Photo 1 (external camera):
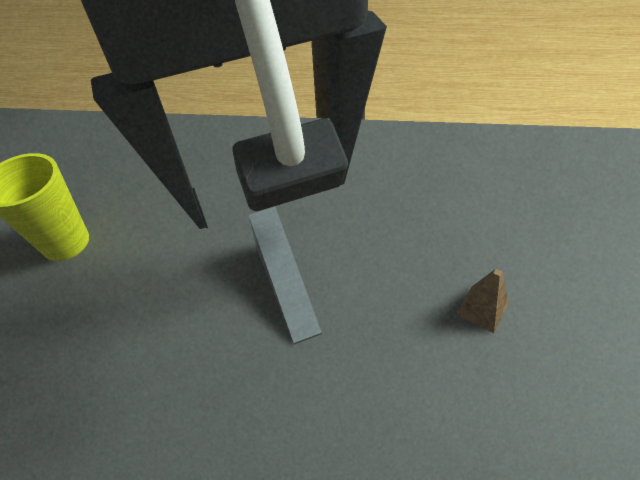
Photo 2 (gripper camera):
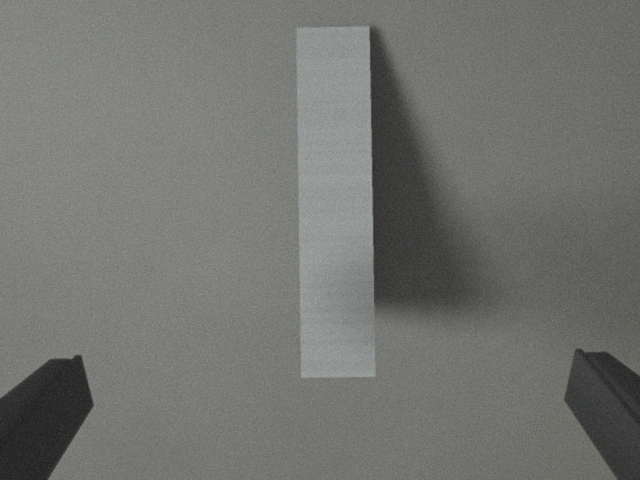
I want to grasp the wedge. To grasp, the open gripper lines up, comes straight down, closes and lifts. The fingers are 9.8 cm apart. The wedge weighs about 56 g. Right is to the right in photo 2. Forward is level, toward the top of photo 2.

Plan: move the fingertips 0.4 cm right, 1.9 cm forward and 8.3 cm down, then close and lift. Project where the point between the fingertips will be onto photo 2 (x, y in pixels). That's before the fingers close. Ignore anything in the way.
(336, 177)

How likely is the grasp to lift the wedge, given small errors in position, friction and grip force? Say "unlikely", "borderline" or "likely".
likely
